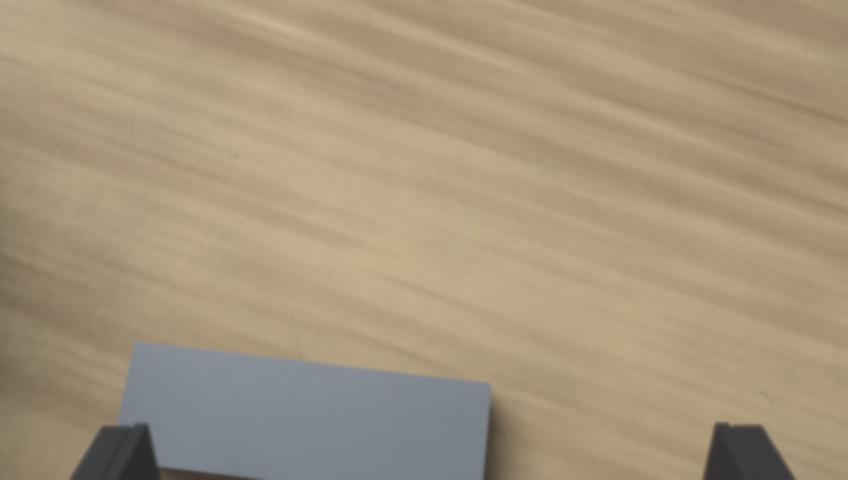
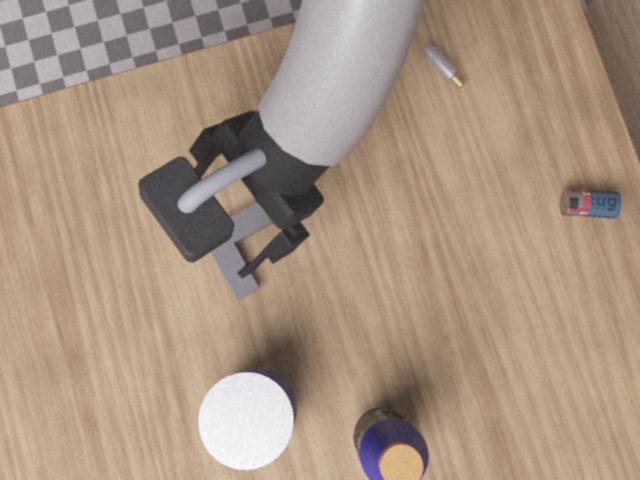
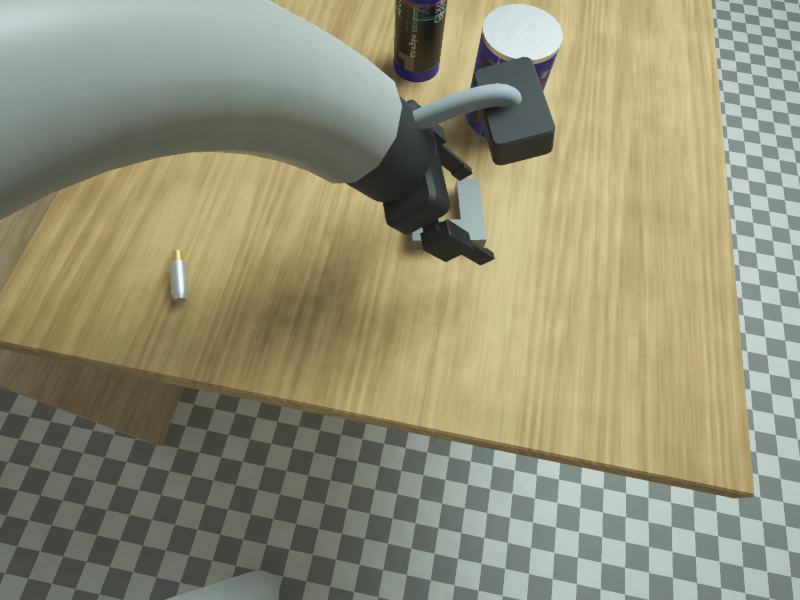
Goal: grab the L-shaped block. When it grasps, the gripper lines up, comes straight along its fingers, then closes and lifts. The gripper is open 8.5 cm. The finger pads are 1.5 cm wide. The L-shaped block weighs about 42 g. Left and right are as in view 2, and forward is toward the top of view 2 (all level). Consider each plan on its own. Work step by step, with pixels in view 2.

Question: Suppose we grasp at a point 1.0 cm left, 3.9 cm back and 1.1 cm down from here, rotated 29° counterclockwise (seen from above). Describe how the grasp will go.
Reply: Open fingertips: (162, 257) and (246, 295)
Their height above the table: 3.2 cm
Way in: clear.
Between the pads: nothing. They close 1.3 cm short of it.
Answer: The fingers miss it, and close on air.

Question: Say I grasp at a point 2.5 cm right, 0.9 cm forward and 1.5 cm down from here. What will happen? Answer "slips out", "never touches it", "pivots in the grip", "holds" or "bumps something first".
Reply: Open fingertips: (217, 188) and (270, 261)
Their height above the table: 2.8 cm
Way in: clear.
Between the pads: nothing. They close 0.8 cm short of it.
Answer: never touches it
